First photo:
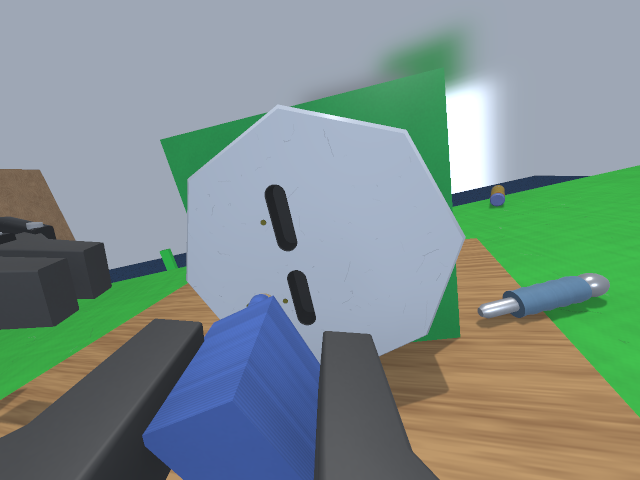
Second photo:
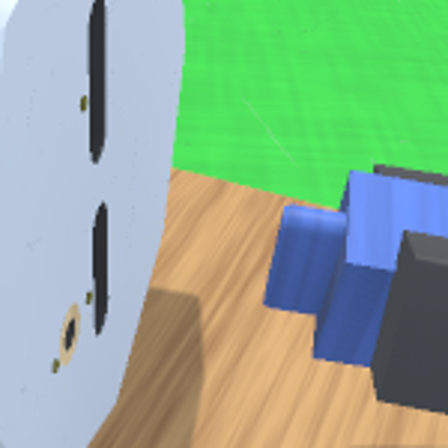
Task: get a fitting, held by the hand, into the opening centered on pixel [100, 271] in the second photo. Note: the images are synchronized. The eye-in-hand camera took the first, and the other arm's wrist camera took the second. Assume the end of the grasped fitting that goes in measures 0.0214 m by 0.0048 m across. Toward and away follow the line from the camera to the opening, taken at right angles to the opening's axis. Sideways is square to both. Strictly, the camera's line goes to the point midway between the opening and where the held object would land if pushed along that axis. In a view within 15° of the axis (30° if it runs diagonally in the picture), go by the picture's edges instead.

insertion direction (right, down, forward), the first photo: [0.09, -0.30, 0.95]
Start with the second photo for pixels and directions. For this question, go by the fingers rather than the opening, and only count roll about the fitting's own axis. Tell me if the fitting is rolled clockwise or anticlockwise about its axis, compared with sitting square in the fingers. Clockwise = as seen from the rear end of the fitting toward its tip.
anticlockwise
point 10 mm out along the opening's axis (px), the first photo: [296, 314]
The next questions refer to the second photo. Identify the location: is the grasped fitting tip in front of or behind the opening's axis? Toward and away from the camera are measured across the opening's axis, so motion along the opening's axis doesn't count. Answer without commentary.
in front
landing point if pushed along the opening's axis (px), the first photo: [296, 280]
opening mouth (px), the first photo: [301, 298]
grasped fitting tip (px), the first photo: [277, 323]
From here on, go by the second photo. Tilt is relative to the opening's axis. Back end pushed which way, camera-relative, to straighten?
Toward the camera.
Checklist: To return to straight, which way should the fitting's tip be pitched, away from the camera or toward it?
The tip should be pitched 5° away from the camera.
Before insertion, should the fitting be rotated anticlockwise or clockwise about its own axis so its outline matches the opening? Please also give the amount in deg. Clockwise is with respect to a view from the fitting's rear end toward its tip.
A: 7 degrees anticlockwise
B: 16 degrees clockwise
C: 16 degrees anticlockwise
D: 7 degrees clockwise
B
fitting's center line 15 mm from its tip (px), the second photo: [375, 275]
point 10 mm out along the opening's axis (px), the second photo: [164, 282]
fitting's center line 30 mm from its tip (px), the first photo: [239, 448]
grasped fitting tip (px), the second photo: [273, 257]
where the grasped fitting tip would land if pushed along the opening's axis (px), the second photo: [99, 229]
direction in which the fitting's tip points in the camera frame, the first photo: [0.02, -0.34, 0.94]
